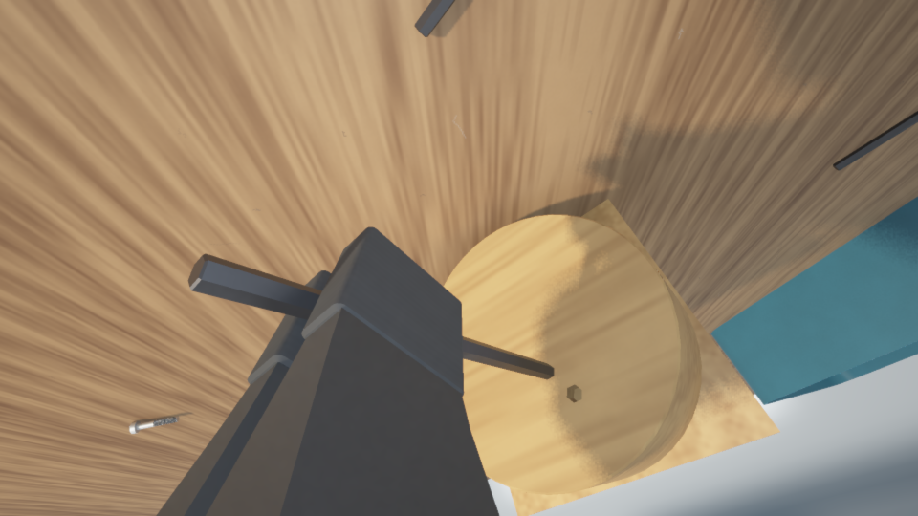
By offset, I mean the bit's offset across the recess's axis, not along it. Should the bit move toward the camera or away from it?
toward

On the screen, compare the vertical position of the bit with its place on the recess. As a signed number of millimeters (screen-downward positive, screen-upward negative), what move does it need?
+3.5 mm
